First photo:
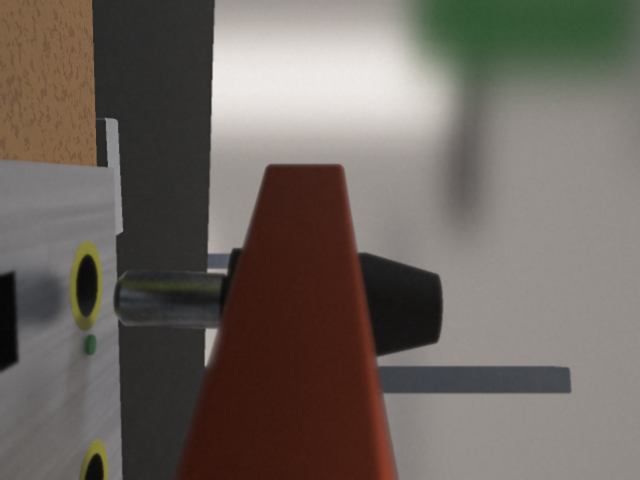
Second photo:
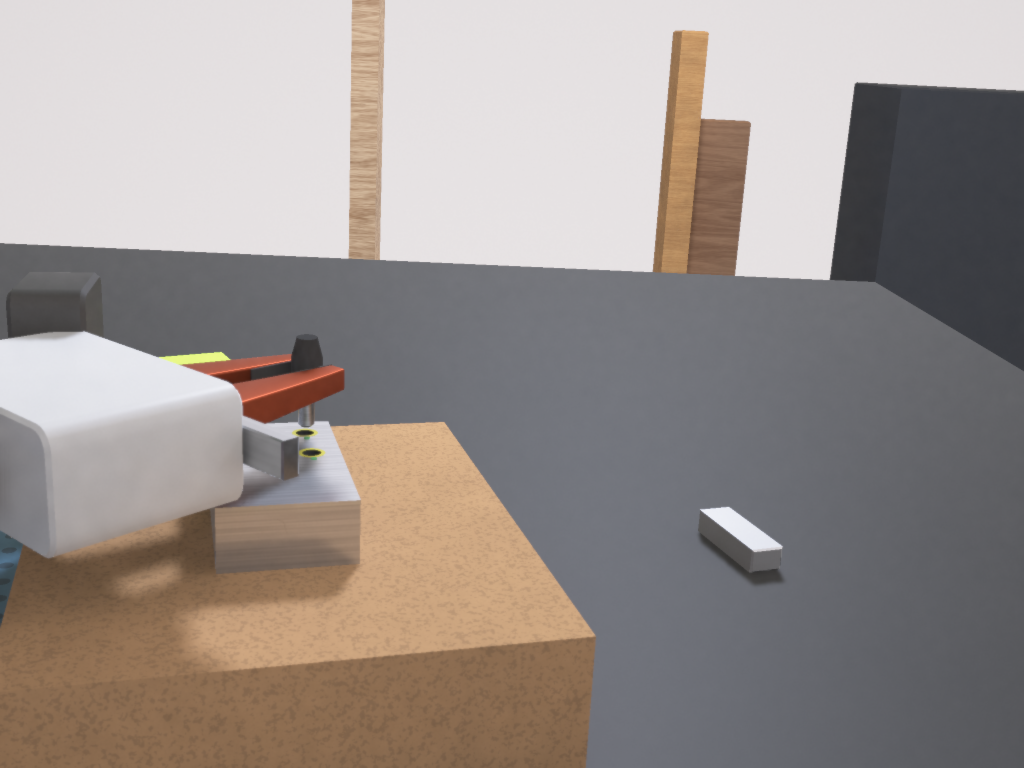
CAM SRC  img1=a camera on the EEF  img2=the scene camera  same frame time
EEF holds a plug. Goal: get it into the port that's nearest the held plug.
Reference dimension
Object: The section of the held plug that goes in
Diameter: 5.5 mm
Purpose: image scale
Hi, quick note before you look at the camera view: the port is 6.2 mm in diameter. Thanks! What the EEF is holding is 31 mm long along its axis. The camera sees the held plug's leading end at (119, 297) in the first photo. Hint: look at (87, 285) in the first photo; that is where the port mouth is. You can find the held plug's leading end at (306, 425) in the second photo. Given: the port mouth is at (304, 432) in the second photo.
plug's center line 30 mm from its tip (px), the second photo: (307, 340)
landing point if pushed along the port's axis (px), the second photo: (306, 434)
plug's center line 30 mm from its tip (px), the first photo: (425, 308)
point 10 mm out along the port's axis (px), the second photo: (304, 404)
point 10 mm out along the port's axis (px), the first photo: (189, 285)
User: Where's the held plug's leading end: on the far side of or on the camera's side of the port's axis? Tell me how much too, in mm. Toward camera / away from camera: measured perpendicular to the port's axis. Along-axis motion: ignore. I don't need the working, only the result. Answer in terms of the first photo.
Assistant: far side, 0.5 mm
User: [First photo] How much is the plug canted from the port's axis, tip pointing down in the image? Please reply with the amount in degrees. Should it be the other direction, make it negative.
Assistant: -2
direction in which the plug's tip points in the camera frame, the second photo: [-0.06, 0.95, 0.31]
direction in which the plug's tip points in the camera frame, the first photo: [-1.00, -0.04, -0.01]
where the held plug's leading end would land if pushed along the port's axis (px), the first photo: (88, 297)
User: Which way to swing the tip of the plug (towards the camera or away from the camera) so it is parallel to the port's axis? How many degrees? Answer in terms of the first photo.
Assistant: away, 1°
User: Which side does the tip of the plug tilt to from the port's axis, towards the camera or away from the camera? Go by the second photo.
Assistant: away
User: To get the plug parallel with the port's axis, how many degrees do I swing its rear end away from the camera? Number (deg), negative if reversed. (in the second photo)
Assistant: 2
